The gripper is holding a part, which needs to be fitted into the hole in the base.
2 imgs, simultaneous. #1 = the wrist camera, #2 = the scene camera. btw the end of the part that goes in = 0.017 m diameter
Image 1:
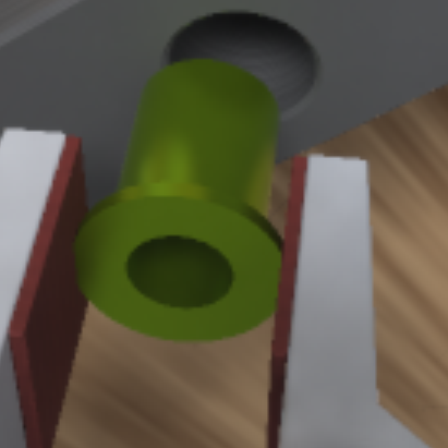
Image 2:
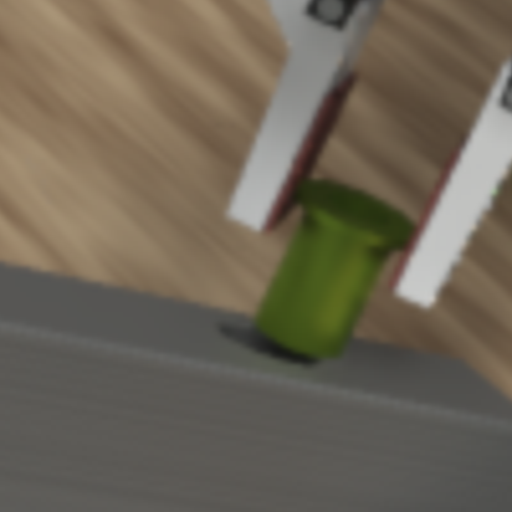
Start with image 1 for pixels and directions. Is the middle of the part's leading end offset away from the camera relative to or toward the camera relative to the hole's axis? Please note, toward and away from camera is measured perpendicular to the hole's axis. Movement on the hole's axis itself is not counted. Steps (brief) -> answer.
Image 1: tip at [209, 114], hole at [242, 71]
Image 2: tip at [298, 334], hole at [268, 342]
Let g be the gap along the axis, d the offset away from image 1's camera, and s the offset to the right in image 1
s ≈ -3.4 mm
In image 1 it looks 5.5 mm out along the axis: 0.7 g + 0.72 d + 0.01 s = 5.5
In image 2 it looks 3.2 mm out along the axis: 0.97 g + 0.24 d + 0.04 s = 3.2
Solving: g = 2.0 mm, d = 5.7 mm
Answer: away
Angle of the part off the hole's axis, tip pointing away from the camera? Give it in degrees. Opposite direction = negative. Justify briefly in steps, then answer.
Tip at [209, 114]
20 mm back along its center line: [187, 232]
If it were straight, that would be at [197, 243]
The difference has a component of 10.2 px toward the camera
At about 5.62 px/mm, that's 10.2 / 5.62 = 1.8 mm
Its back end leans asin(1.8 / 20) = 5° that way, so its tip points away from the camera
Answer: 5
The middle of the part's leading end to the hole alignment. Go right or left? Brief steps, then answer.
Tip at [209, 114], hole at [242, 71]
Gap along the axis ≈ 2.0 mm
Pushed straight in, it lands at [210, 103]
Its miss has a component of 28.5 px left
Scale that way ≈ 8.4 px/mm
Offset = 28.5 / 8.4 = 3.4 mm
Answer: right
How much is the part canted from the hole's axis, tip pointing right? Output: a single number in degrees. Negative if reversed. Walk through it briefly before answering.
Tip at [209, 114]
20 mm back along its center line: [187, 232]
If it were straight, that would be at [197, 243]
The difference has a component of 10.2 px left
At about 9.16 px/mm, that's 10.2 / 9.16 = 1.1 mm
Its back end leans asin(1.1 / 20) = 3° that way, so its tip points right
Answer: 3
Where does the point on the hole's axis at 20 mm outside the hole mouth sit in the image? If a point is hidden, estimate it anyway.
[232, 199]
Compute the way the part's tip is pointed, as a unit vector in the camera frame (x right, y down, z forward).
[0.00, -0.70, 0.71]
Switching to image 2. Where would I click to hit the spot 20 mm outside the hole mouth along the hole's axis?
[311, 241]
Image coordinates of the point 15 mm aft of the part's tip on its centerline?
[333, 262]
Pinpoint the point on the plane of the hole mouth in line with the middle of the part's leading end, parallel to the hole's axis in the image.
[294, 344]
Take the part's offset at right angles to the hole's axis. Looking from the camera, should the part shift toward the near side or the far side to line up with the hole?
Near side
